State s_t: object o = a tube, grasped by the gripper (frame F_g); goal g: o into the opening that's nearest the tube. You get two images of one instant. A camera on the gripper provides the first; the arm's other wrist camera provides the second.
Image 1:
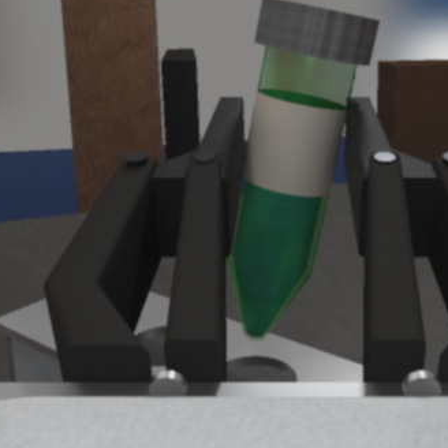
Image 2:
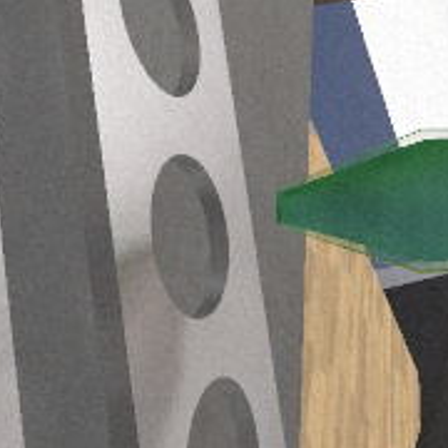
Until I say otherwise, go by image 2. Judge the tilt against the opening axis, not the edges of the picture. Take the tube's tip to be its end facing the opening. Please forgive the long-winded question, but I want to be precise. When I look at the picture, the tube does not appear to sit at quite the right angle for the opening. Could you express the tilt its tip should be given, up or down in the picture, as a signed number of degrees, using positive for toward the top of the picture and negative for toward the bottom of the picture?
-10°

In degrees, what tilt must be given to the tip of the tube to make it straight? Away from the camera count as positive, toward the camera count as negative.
+7°

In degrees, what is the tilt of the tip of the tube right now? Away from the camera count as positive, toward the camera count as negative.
-7°

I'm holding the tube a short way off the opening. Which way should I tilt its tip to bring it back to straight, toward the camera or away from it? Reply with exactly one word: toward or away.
away

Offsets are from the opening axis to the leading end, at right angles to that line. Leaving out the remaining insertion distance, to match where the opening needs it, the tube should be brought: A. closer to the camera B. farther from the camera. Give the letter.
A

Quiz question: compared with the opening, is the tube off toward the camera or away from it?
Away from it

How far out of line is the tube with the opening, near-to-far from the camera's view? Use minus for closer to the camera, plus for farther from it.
+4 mm

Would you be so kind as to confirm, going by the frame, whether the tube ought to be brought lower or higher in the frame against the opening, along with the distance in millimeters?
Lower, 2 mm

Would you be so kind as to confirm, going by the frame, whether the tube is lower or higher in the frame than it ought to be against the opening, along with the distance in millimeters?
Higher, 2 mm
